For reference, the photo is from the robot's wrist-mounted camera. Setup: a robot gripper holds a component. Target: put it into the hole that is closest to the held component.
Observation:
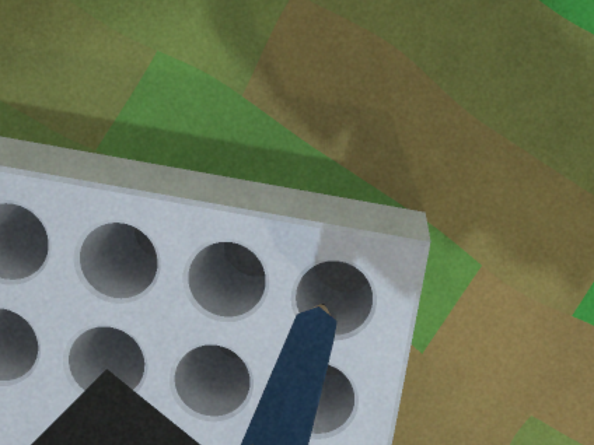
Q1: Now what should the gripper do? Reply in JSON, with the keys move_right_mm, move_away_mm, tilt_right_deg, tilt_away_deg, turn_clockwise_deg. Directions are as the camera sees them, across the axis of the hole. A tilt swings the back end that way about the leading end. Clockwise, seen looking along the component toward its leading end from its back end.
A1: {"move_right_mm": 1.6, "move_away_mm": -0.9, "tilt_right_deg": 0, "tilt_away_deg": 0, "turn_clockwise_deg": 0}
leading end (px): (322,305)
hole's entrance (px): (333,299)
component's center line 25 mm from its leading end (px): (307,352)
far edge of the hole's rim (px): (322,334)
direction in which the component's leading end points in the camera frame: [0.00, -0.19, 0.98]
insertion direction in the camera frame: [0.00, -0.19, 0.98]
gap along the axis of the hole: 2.6 mm
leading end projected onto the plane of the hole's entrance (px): (324,301)
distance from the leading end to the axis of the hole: 1.8 mm
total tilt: 0°
